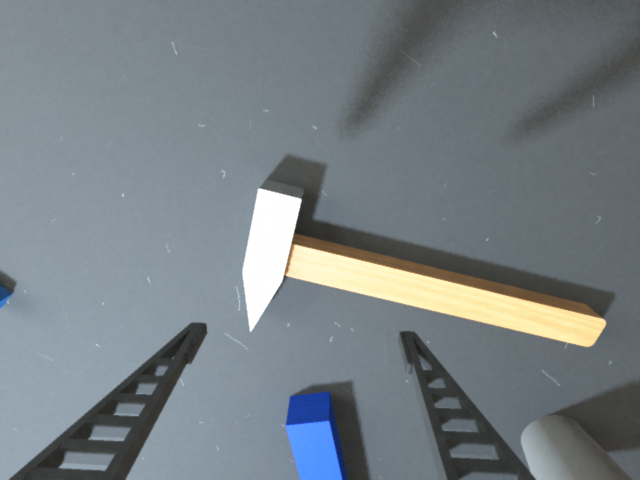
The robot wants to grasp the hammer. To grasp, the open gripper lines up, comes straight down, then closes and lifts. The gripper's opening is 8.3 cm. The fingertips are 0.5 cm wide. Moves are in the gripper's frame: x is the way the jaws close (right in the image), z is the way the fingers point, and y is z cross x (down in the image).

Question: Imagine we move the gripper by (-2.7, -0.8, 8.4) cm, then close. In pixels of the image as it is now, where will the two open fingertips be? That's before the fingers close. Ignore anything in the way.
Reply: (204, 238) and (335, 242)

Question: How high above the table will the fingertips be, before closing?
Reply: 2.9 cm

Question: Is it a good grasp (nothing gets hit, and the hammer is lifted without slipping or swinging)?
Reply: No.

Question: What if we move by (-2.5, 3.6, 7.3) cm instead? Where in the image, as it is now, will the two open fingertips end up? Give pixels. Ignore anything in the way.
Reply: (208, 307) and (335, 312)

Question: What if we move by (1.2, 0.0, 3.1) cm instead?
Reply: (249, 293) and (412, 299)
